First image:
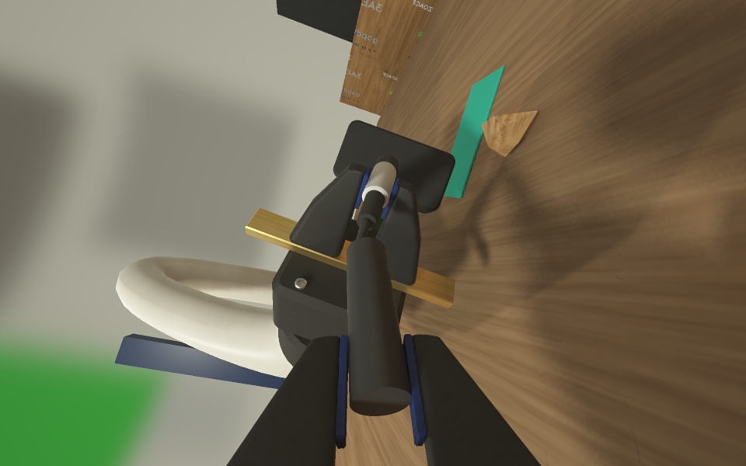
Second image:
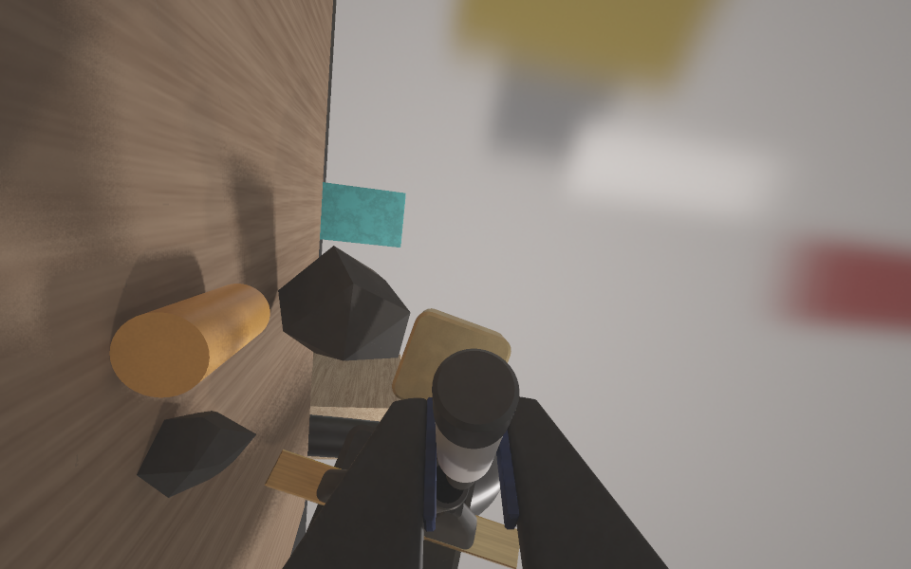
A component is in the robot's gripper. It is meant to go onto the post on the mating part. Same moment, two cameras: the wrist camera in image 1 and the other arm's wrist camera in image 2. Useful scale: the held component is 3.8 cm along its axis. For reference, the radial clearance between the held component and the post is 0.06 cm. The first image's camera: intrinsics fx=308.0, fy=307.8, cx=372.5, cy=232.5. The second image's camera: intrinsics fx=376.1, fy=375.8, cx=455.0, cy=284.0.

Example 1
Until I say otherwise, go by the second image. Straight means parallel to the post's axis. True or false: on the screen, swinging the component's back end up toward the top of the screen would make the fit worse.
True
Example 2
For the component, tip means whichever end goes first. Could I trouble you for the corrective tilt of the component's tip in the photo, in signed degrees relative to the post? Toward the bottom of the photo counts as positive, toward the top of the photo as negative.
-4°
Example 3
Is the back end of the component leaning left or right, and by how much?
Left, 15°
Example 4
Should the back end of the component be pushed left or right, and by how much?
Right, 15°
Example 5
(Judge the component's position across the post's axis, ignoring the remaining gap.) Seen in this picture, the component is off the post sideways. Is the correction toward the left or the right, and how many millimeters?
Toward the right, 2.5 mm
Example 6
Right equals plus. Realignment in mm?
2.5 mm
